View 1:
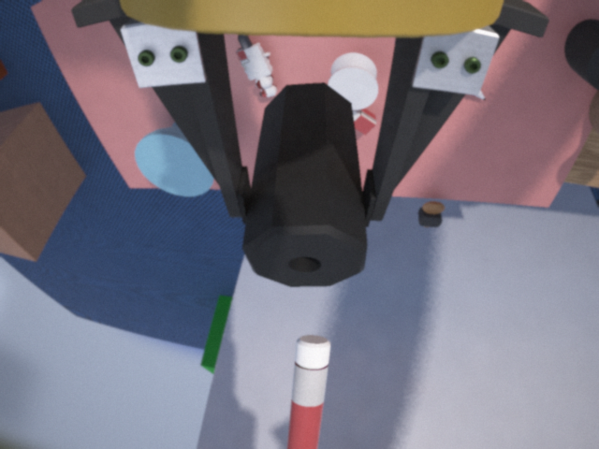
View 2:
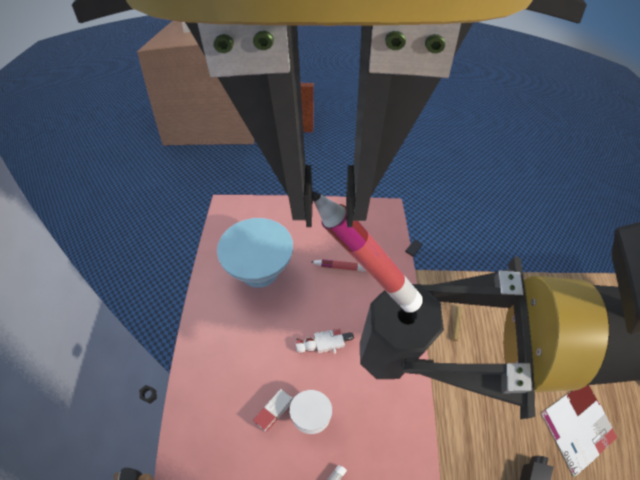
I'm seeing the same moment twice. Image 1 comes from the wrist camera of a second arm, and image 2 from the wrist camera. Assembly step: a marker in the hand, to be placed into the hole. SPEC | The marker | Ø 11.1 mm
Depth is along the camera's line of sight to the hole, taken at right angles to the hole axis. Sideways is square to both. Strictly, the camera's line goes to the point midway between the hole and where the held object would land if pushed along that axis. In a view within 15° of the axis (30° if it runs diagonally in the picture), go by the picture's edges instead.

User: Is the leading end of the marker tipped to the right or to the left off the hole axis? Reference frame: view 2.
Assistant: Right
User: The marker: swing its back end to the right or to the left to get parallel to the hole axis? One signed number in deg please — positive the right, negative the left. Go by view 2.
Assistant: 32
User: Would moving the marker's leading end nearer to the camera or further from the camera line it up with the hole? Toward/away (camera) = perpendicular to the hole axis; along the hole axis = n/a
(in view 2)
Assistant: Further
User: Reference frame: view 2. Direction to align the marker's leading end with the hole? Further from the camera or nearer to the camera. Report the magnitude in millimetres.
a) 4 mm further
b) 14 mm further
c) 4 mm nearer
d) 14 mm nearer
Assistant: a
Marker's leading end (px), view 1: (313, 339)
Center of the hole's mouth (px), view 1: (304, 264)
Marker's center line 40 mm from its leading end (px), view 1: (303, 438)
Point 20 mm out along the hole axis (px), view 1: (303, 318)
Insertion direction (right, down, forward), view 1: [0.03, -0.82, 0.57]
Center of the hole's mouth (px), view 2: (407, 315)
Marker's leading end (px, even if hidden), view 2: (412, 302)
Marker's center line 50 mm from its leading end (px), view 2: (364, 249)
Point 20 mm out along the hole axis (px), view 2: (414, 301)
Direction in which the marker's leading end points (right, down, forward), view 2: [0.56, 0.55, 0.62]
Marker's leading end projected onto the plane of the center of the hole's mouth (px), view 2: (402, 320)
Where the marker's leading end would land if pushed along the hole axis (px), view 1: (314, 268)
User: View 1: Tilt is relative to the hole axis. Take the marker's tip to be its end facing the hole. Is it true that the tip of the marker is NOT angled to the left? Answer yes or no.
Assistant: yes
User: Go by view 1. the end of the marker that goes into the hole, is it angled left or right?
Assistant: right
